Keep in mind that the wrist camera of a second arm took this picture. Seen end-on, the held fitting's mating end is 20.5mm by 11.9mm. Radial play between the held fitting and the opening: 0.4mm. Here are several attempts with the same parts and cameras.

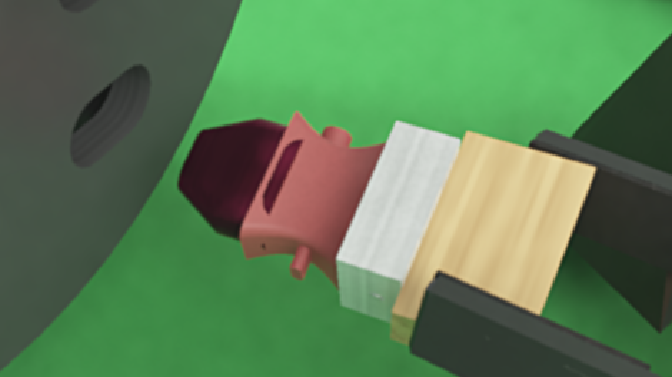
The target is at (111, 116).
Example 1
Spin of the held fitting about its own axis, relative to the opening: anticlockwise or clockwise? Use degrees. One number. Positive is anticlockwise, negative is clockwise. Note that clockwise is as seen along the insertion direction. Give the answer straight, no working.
24.7
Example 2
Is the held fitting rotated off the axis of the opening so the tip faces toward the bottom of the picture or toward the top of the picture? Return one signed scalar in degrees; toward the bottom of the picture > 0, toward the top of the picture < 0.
5.9
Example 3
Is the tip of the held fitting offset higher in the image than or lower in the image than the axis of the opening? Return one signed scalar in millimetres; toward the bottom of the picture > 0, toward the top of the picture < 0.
1.2
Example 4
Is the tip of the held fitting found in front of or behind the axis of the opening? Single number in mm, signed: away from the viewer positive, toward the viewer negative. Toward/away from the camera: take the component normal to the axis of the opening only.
10.1
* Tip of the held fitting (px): (192, 160)
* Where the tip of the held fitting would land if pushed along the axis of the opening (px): (135, 134)
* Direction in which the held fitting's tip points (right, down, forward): [-0.88, -0.34, 0.34]

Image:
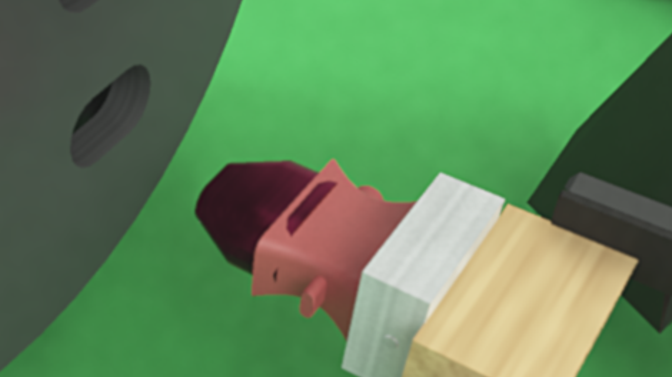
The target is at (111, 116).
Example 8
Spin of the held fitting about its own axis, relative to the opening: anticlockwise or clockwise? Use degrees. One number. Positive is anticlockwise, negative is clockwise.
0.5
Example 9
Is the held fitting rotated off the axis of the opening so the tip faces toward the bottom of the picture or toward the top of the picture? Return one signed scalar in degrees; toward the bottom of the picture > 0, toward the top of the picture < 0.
0.0
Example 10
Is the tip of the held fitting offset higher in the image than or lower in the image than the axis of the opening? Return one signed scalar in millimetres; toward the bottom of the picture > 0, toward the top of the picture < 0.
3.9
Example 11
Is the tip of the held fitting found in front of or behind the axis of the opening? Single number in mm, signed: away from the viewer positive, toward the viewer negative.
3.9
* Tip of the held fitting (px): (214, 190)
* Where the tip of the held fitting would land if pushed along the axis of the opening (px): (112, 143)
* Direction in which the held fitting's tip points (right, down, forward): [-0.80, -0.43, 0.41]

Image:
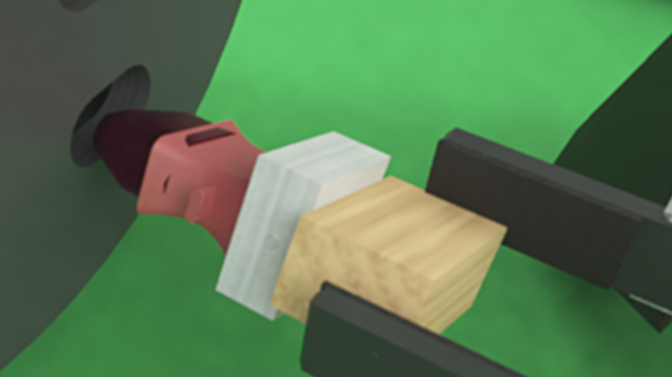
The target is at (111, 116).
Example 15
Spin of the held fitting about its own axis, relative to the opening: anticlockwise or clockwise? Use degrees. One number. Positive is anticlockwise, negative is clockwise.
-24.7
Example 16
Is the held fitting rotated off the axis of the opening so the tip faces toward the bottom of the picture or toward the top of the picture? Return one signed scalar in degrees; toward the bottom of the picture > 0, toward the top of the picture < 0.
-1.2
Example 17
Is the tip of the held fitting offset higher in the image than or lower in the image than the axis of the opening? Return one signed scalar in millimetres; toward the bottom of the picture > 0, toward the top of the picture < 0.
1.8
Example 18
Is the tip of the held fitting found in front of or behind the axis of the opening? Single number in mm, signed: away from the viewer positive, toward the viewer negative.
-1.8
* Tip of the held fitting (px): (115, 130)
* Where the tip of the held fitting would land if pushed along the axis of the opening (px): (102, 124)
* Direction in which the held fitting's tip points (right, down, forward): [-0.78, -0.45, 0.43]

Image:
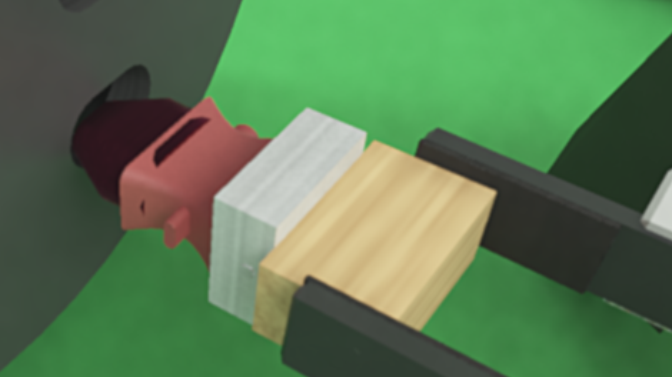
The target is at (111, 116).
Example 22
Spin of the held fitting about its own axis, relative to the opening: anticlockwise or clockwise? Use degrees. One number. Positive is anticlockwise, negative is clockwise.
0.0
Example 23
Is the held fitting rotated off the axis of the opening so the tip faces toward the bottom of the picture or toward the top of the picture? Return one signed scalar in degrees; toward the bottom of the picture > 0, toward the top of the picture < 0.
-0.9
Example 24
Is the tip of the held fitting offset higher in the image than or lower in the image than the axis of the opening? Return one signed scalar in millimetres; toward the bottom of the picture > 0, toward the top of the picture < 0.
2.8
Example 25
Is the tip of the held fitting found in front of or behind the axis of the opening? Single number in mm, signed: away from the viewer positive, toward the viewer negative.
-3.9
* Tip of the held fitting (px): (95, 127)
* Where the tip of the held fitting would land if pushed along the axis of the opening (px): (93, 127)
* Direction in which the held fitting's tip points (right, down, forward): [-0.79, -0.45, 0.42]

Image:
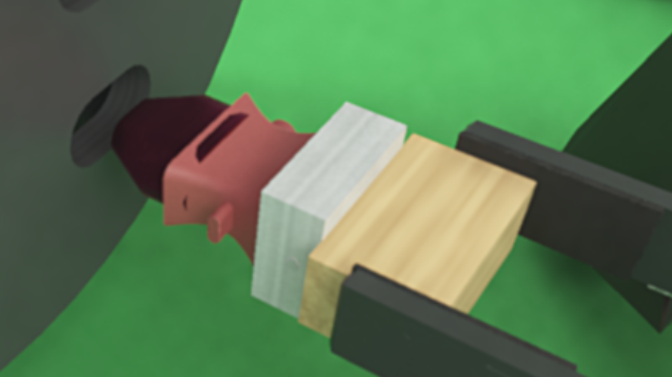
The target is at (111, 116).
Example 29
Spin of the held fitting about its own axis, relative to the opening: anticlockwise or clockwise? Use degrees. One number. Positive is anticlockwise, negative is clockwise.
0.0
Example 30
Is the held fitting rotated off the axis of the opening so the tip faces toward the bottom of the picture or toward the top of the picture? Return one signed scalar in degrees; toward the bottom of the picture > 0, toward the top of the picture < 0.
0.0
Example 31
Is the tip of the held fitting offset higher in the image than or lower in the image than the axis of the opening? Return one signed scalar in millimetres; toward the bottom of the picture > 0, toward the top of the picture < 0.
0.0
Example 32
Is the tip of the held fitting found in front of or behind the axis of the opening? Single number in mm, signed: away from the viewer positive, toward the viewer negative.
0.0
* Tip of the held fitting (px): (132, 125)
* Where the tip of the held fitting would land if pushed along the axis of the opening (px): (111, 116)
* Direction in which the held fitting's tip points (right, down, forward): [-0.80, -0.43, 0.41]

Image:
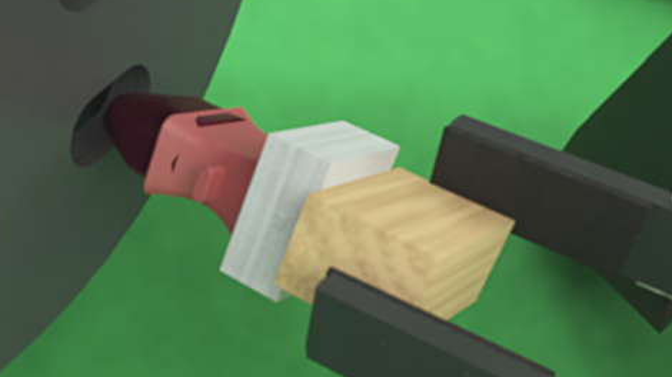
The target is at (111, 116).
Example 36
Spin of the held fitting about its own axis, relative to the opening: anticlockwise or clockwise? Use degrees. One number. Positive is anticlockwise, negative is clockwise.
-27.4
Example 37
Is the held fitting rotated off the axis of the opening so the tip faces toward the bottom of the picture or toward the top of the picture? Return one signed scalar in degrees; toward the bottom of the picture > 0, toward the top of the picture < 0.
-2.5
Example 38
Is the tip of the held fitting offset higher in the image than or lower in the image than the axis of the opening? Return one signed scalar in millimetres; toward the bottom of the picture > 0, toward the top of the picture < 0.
-1.3
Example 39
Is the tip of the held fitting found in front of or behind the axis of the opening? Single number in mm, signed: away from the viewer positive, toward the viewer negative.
-1.2
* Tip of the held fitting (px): (125, 113)
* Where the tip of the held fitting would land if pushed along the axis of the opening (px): (111, 107)
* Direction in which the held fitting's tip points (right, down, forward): [-0.76, -0.47, 0.45]

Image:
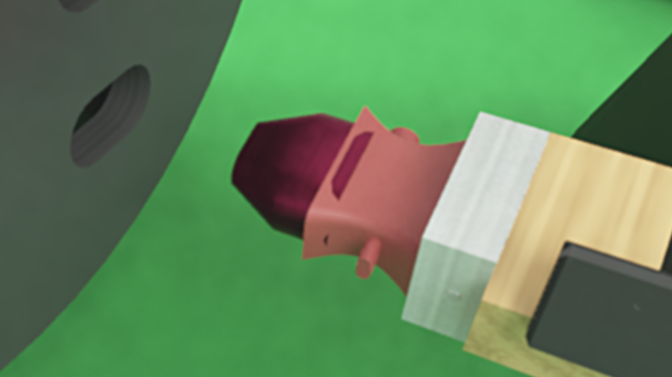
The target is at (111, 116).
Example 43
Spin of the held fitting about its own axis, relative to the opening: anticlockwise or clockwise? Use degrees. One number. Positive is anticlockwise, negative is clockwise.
10.3
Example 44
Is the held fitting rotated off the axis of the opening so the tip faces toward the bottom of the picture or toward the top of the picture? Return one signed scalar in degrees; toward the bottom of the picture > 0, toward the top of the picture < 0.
4.9
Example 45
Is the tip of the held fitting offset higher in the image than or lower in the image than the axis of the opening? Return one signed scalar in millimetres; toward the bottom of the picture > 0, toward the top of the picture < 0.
-3.1
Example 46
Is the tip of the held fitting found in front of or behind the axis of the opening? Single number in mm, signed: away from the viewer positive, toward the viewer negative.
2.2
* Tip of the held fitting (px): (246, 153)
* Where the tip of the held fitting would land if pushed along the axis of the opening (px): (125, 100)
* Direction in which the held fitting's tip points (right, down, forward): [-0.88, -0.35, 0.32]
